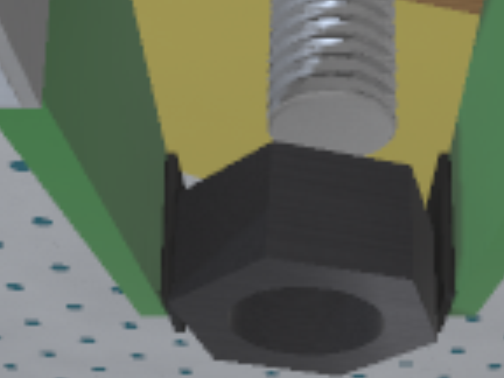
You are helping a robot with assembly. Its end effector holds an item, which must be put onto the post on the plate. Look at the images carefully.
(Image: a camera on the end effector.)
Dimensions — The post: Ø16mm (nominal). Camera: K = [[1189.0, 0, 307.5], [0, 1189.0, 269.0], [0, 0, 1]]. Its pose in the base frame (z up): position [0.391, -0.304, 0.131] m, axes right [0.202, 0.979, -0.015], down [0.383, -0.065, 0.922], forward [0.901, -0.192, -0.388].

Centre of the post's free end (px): (331, 131)
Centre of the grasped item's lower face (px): (309, 212)
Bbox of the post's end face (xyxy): [271, 99, 393, 160]
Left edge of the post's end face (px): (270, 130)
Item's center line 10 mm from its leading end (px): (307, 292)
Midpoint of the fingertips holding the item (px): (307, 266)
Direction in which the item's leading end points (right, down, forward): [0.03, -0.88, 0.47]

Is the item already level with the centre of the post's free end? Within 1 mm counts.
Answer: No
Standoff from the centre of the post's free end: 13 mm
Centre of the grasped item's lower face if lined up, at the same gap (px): (331, 228)
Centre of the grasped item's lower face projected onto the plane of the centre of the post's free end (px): (311, 113)
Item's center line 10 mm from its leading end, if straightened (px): (308, 296)

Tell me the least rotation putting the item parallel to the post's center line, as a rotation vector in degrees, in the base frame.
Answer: [0, 5, 0]

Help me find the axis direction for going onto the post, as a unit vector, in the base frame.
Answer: [0.00, 0.00, -1.00]

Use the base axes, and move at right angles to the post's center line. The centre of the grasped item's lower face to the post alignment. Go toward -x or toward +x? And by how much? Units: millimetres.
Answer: 5 mm +x

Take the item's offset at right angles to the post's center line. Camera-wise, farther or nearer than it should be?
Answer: Nearer

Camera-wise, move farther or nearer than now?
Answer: Farther

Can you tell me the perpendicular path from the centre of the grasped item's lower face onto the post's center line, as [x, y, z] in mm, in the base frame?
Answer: [4.5, 1.5, 0.0]

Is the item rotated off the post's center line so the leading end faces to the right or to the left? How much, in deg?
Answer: 0.9 degrees right

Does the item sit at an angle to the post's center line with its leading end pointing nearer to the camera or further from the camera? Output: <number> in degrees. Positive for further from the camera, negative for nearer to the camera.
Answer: 5.1

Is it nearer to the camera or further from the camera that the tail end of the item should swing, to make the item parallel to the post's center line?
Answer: Further
